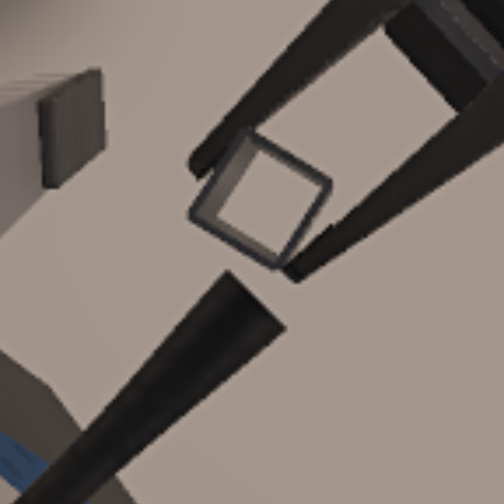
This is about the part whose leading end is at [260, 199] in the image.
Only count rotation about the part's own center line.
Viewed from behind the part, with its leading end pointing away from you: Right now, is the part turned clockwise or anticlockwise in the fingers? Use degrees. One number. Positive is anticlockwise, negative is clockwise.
-16
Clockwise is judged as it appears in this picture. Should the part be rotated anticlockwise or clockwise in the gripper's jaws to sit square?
clockwise
